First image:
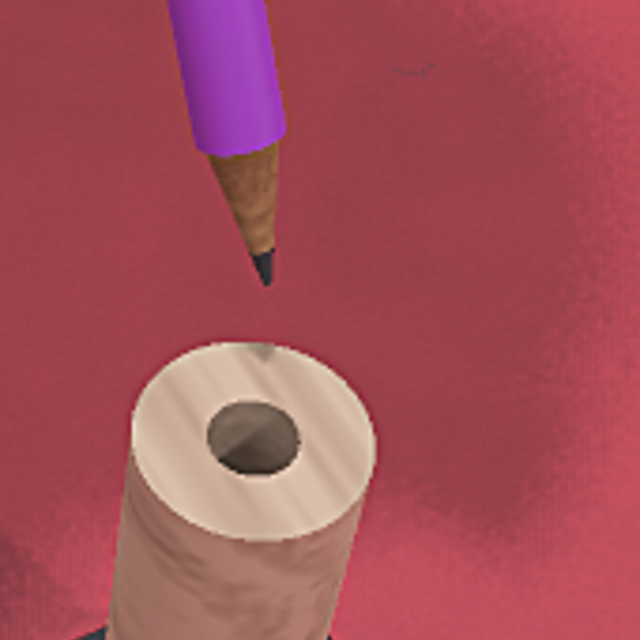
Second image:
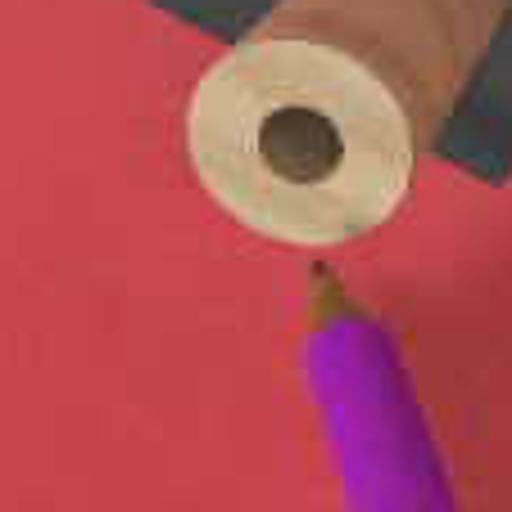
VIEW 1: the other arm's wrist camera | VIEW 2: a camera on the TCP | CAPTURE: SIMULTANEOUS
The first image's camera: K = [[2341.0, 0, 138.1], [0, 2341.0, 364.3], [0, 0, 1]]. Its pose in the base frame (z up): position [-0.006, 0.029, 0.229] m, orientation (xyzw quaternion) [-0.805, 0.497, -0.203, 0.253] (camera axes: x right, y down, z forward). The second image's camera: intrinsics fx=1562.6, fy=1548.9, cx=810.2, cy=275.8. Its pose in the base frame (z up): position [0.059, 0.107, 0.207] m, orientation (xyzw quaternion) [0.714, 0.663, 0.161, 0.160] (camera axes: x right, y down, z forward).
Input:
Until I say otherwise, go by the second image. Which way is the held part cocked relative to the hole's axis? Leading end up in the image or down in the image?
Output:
up
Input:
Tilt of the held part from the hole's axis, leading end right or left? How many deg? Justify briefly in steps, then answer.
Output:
Leading end at [316, 260]
20 mm back along its center line: [366, 401]
If it were straight, that would be at [247, 371]
The difference has a component of 103.8 px right
At about 12.77 px/mm, that's 103.8 / 12.77 = 8.1 mm
Its rear end leans asin(8.1 / 20) = 24° that way, so its leading end points left
Answer: 24 deg left
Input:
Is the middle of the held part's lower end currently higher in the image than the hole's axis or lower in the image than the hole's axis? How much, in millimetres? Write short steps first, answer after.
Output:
Leading end at [316, 260], hole at [300, 145]
Gap along the axis ≈ 11.5 mm
Pushed straight in, it lands at [348, 209]
Its miss has a component of 65.1 px down in the image
Scale that way ≈ 9.81 px/mm
Offset = 65.1 / 9.81 = 6.6 mm
Answer: 6.6 mm lower
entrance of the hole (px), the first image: [253, 438]
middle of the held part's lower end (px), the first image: [267, 283]
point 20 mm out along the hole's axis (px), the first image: [282, 288]
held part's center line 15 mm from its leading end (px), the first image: [237, 119]
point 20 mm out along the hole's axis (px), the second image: [233, 233]
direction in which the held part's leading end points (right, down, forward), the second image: [-0.42, -0.57, 0.70]
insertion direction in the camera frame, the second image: [-0.02, -0.44, 0.90]
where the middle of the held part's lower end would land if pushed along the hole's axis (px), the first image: [251, 367]
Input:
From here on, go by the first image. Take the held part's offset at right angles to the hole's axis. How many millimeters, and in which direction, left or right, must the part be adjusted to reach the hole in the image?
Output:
1.3 mm, right
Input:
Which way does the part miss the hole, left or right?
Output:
left
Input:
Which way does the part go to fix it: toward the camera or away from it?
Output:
Toward the camera, 7.4 mm.
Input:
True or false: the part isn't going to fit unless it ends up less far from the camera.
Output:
True
